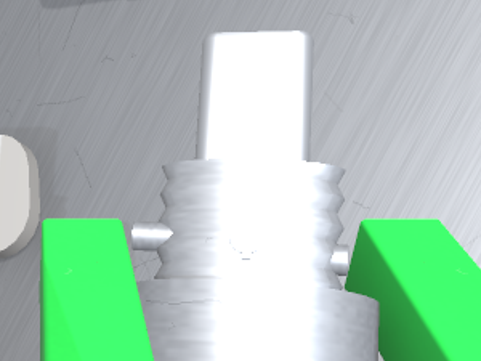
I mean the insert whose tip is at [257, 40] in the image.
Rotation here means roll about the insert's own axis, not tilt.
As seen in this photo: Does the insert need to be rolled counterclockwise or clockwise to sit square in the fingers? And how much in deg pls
Clockwise, 17°
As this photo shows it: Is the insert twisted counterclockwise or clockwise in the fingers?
Counterclockwise
